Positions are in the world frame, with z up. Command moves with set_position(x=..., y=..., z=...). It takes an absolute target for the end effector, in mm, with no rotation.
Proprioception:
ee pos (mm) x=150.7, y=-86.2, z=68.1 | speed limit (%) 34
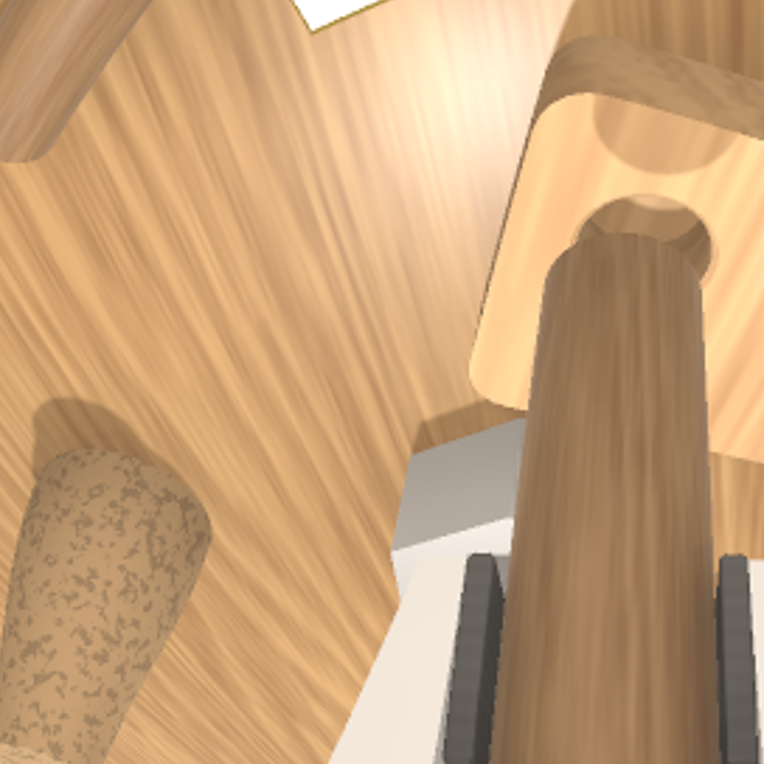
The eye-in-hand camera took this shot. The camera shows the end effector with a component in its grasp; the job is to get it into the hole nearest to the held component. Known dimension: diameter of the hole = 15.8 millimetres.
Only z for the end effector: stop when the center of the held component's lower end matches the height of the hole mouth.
set_position(x=150.7, y=-86.2, z=49.3)

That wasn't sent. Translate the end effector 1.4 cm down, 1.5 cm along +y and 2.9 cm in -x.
set_position(x=121.7, y=-71.2, z=54.1)
